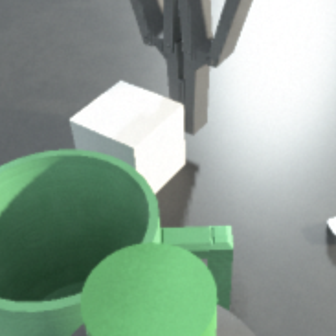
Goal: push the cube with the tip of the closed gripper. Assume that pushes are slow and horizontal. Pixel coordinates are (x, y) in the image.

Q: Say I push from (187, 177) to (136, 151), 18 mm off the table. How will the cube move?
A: It slides along with almost no turn.
